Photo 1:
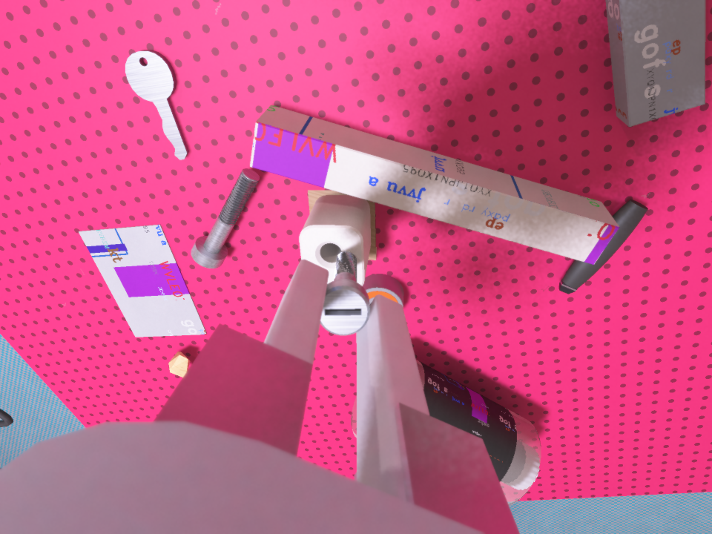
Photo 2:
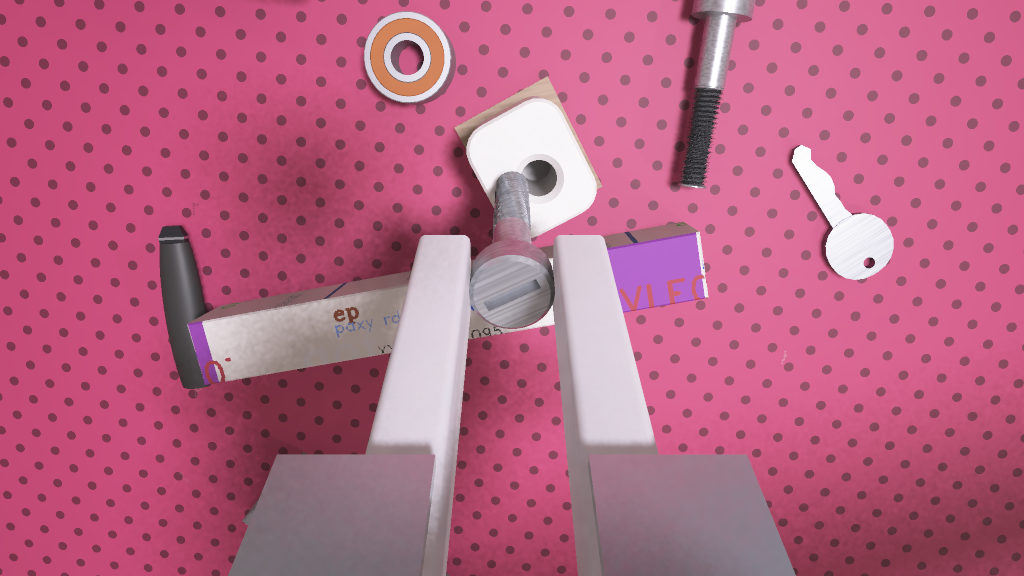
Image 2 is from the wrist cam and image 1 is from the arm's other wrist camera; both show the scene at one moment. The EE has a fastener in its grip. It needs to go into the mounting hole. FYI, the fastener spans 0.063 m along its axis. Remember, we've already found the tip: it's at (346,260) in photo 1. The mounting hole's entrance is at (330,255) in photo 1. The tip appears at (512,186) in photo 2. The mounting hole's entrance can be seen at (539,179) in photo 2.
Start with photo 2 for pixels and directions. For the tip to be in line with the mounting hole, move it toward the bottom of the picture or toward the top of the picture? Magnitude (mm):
Up, 1.9 mm
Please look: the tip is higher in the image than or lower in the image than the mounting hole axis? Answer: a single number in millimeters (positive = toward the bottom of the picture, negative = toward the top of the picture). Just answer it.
1.9
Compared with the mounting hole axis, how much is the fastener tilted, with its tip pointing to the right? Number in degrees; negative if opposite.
0
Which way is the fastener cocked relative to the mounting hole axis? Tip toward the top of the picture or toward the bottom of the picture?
Up
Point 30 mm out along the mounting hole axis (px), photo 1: (319,288)
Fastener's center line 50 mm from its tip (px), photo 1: (344,298)
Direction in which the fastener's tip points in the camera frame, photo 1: [0.00, -0.30, 0.95]
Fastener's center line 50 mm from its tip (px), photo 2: (512,266)
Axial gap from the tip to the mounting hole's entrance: 1.5 mm
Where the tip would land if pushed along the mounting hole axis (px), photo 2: (512,185)
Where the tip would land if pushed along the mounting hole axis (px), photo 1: (347,259)
